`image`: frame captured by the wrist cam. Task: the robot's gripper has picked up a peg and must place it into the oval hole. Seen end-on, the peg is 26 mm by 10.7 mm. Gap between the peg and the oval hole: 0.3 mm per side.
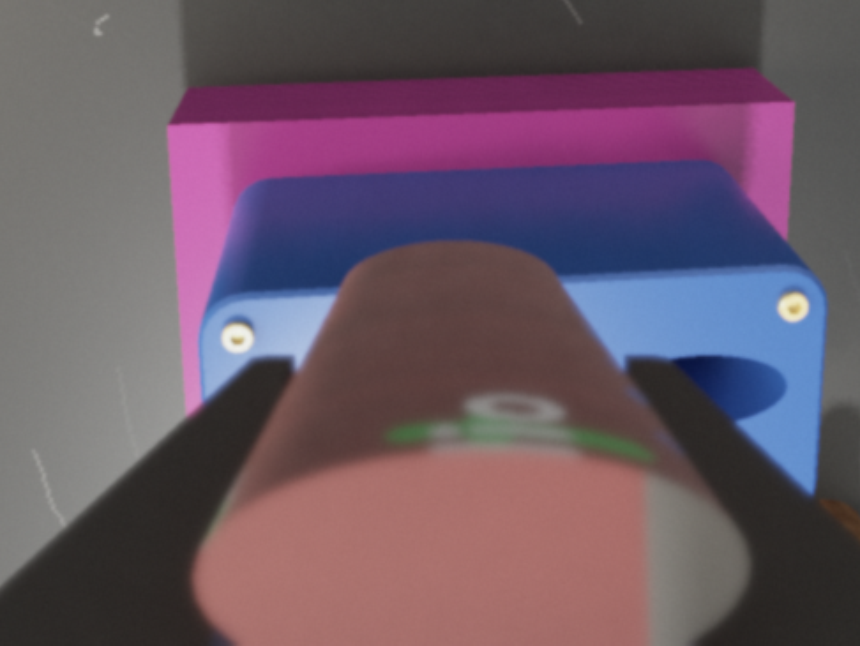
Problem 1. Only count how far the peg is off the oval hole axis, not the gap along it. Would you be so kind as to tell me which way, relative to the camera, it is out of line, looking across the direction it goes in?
Toward the camera
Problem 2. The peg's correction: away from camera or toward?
Away from the camera.
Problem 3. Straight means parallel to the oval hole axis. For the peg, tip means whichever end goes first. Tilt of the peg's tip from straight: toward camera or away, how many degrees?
Away, 18.9°
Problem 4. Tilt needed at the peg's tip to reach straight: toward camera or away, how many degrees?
Toward, 18.9°
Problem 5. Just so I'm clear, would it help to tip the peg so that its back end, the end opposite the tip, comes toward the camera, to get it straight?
No
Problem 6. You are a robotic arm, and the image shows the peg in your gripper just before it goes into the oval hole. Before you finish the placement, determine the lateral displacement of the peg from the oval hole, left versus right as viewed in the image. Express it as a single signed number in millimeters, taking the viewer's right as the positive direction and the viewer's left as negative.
-25.0 mm
